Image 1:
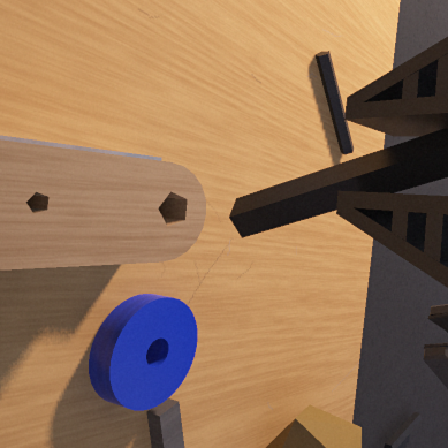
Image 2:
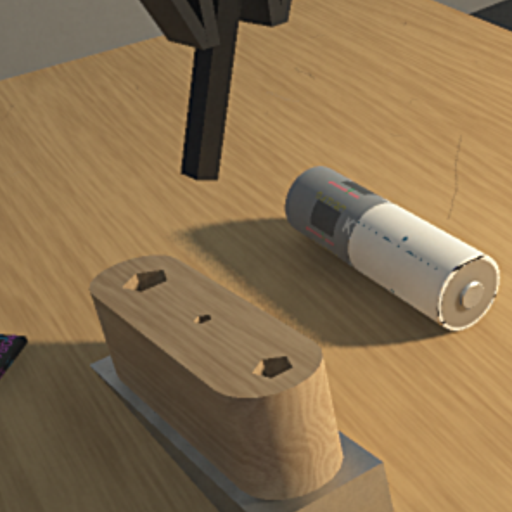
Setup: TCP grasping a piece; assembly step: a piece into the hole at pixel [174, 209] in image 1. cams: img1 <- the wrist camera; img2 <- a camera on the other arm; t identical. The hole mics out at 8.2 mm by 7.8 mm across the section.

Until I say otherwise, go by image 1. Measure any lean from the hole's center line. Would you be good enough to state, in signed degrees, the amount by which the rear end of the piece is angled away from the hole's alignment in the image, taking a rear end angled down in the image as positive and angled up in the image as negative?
-19°
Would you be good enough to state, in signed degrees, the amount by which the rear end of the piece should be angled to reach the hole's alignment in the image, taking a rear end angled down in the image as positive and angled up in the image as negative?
+19°
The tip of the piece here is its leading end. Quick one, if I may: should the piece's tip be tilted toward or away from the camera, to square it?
Away
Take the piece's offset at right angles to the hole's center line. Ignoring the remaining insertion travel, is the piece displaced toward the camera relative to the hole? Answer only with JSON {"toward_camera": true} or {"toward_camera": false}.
{"toward_camera": true}
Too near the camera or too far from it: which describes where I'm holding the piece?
Too near the camera.
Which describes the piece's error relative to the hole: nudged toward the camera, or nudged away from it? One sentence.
It's nudged toward the camera.
